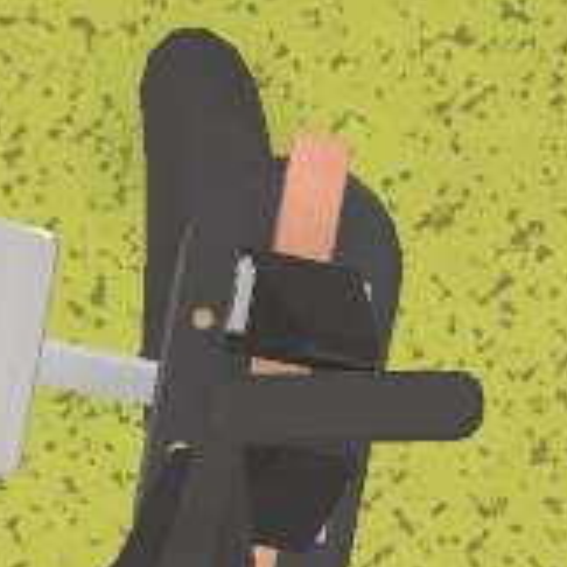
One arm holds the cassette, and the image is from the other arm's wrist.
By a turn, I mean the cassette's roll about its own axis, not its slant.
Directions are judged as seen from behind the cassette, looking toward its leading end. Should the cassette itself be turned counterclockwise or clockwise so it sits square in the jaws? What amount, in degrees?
12° counterclockwise
